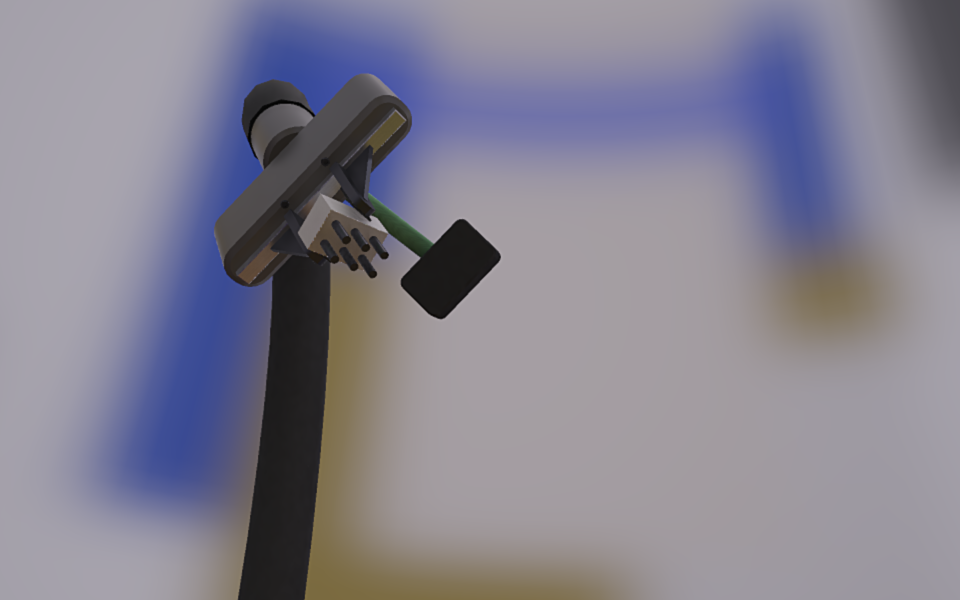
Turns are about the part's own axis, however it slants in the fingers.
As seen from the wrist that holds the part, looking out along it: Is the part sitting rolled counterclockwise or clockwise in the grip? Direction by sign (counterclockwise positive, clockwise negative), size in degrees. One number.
-14.8
